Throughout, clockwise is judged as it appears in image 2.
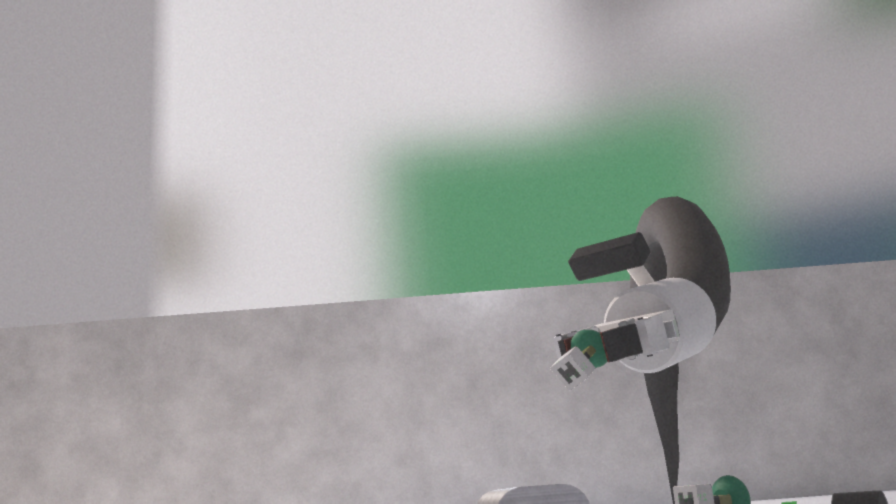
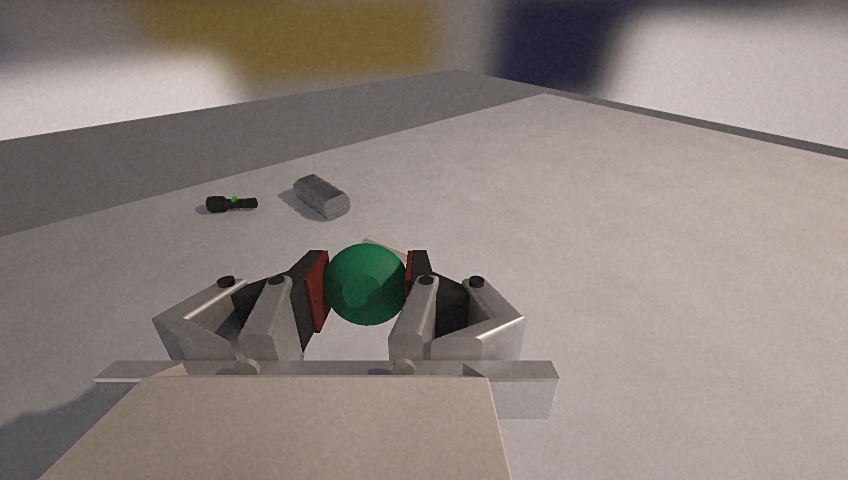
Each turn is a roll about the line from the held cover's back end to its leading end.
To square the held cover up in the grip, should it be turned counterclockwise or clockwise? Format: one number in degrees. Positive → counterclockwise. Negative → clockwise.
+22
